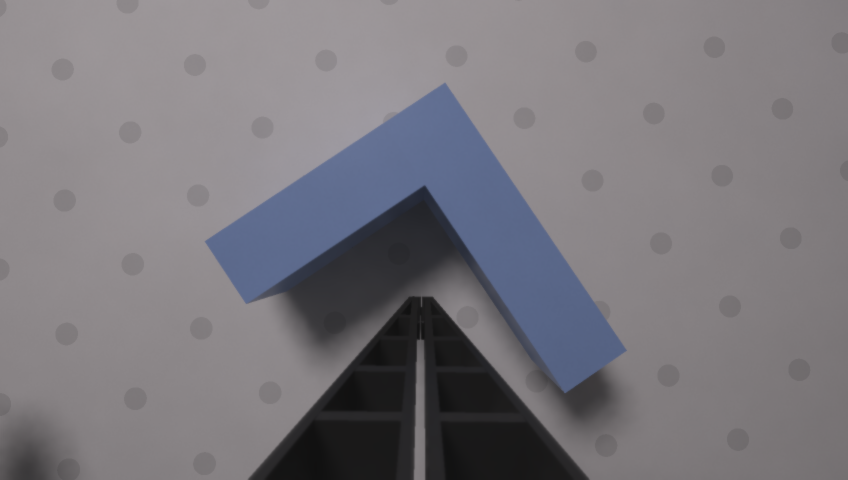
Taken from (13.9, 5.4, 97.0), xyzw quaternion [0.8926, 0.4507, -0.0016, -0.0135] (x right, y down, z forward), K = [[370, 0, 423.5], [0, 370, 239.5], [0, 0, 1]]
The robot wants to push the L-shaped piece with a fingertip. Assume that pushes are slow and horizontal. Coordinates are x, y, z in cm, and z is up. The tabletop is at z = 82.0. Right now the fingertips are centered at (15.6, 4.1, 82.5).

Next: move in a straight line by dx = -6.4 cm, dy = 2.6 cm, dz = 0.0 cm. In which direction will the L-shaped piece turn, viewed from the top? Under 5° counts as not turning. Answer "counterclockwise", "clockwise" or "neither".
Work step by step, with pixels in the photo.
The push goes from (421, 304) to (377, 133).
In the photo, it goes mostly up.
The center of mass is at (428, 229).
The push's line passes left of the center of mass.
Pushing up, left of the center of mass, turns it clockwise.
Answer: clockwise
